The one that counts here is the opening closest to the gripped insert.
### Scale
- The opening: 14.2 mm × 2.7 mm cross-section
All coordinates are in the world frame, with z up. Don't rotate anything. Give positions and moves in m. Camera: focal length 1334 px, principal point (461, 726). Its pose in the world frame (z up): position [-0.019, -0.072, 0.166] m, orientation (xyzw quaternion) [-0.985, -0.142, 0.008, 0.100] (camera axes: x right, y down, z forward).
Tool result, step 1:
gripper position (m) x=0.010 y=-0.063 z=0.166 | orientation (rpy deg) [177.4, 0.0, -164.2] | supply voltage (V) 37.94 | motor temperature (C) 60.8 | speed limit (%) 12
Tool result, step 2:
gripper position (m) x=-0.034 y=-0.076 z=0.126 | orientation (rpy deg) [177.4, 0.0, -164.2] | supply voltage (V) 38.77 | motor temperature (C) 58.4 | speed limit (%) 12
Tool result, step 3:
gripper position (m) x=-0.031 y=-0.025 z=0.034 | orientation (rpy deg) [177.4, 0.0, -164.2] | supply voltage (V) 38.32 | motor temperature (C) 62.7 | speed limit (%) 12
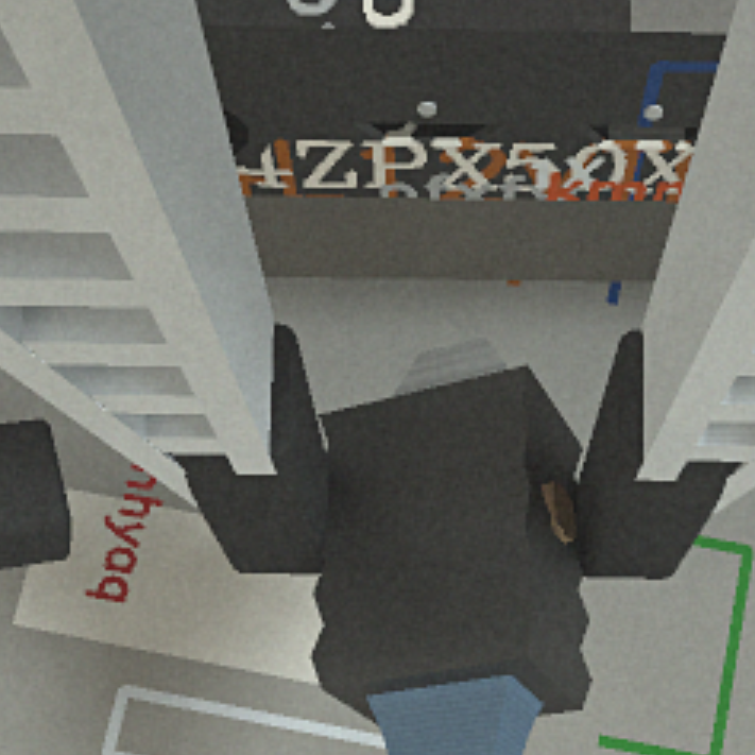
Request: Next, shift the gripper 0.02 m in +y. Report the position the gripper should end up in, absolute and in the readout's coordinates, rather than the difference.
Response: x=-0.031 y=-0.005 z=0.034

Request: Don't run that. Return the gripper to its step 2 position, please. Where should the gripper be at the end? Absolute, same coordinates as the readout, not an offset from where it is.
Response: x=-0.034 y=-0.076 z=0.126

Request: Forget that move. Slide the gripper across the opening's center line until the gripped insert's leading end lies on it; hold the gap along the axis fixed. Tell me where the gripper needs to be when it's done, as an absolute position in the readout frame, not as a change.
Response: x=-0.034 y=-0.026 z=0.029
